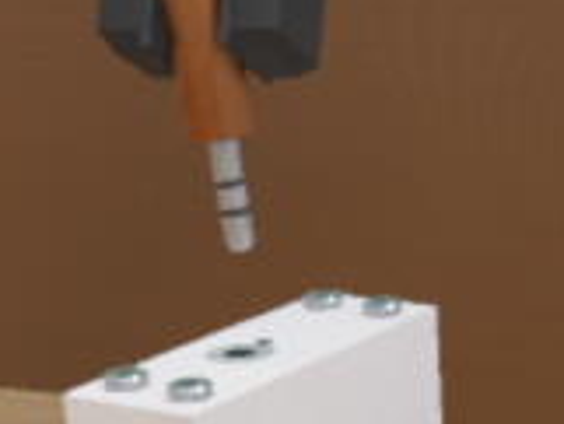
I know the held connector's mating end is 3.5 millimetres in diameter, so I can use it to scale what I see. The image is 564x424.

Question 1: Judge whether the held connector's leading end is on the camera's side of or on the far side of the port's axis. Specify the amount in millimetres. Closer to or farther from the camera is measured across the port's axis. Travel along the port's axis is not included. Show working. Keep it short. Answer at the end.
Tip at [240, 248], port at [240, 353]
Gap along the axis ≈ 11.8 mm
Pushed straight in, it lands at [248, 340]
Its miss has a component of 11.9 px away from the camera
Scale that way ≈ 2.19 px/mm
Offset = 11.9 / 2.19 = 5.4 mm
=> far side, 5.4 mm

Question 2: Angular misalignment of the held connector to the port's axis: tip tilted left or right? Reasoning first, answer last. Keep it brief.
Tip at [240, 248]
20 mm back along its center line: [212, 85]
If it were straight, that would be at [226, 84]
The difference has a component of 14.3 px left
At about 8.46 px/mm, that's 14.3 / 8.46 = 1.7 mm
Its tail end leans asin(1.7 / 20) = 5° that way, so its tip points right
=> right

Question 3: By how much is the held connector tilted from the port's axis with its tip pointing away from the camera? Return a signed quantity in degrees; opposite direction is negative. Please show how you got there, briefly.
If it were straight, the held connector would be seen about 78° from end-on
It's seen about 79° from end-on
Its tail end leans 79 - 78 = 1° away from the camera, so its tip points towards the camera
=> -1

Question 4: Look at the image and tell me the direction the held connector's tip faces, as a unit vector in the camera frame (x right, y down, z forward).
[0.13, 0.95, 0.30]

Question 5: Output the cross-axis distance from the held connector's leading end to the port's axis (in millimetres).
5.6 mm
